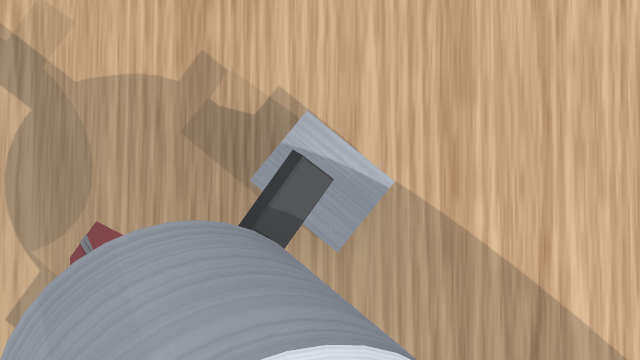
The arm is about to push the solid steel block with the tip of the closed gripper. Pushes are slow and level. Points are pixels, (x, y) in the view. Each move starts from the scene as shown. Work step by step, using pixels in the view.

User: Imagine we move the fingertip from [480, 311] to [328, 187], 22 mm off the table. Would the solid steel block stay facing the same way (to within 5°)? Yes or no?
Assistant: Center of mass: [321, 183]
The line of the push goes through the center of mass.
That leaves almost no lever to turn it.
Answer: Yes

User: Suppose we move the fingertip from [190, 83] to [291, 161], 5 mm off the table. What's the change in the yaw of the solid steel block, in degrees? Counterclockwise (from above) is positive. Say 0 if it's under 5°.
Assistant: Center of mass: [321, 183]
The line of the push goes through the center of mass.
That leaves almost no lever to turn it.
Answer: 0

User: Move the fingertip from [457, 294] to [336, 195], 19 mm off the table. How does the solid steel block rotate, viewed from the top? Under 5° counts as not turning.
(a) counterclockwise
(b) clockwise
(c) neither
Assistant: Center of mass: [321, 183]
The line of the push goes through the center of mass.
That leaves almost no lever to turn it.
Answer: c

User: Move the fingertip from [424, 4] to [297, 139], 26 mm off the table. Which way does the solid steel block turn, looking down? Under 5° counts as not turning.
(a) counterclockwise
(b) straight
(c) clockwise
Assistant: Center of mass: [321, 183]
Looking along the push, its line passes 15 mm right of the center of mass.
Pushing on the right turns it counterclockwise.
Answer: a

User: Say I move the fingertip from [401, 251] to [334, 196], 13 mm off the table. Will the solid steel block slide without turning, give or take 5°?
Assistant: Center of mass: [321, 183]
The line of the push goes through the center of mass.
That leaves almost no lever to turn it.
Answer: Yes

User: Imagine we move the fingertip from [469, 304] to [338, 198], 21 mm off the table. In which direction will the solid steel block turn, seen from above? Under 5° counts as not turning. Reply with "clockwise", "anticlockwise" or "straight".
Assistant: Center of mass: [321, 183]
The line of the push goes through the center of mass.
That leaves almost no lever to turn it.
Answer: straight
